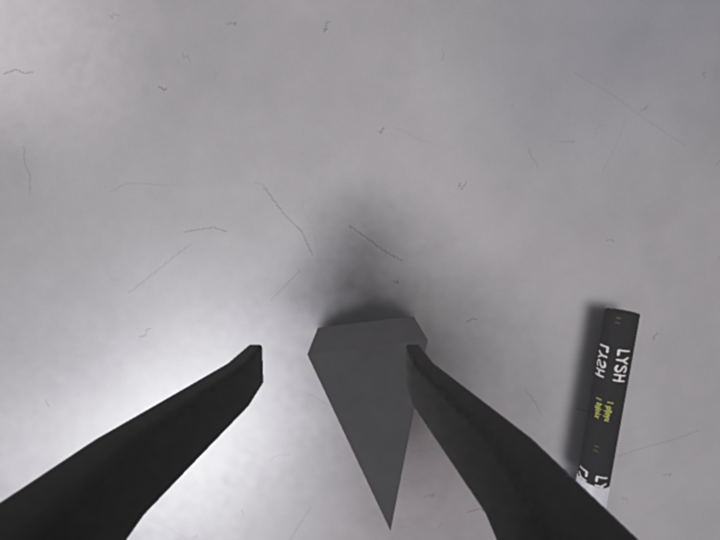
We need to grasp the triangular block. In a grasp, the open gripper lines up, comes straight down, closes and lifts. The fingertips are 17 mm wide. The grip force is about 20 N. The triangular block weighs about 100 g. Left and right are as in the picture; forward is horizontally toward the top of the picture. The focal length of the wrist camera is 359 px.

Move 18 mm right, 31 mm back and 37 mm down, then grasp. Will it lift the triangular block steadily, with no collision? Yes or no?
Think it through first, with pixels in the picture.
Open fingertips: (317, 393) and (429, 392)
Their height above the table: 21 mm
Way in: clear.
The fingers overlap it by 21 mm from their tips.
Width at the pads: 40 mm
Once gripped, the pads press on it about 15° from head-on.
Weight: about 100 g
Center of mass: (373, 390), 2 mm horizontally from the middle of where it's gripped
The pads can hold that.
Answer: Yes
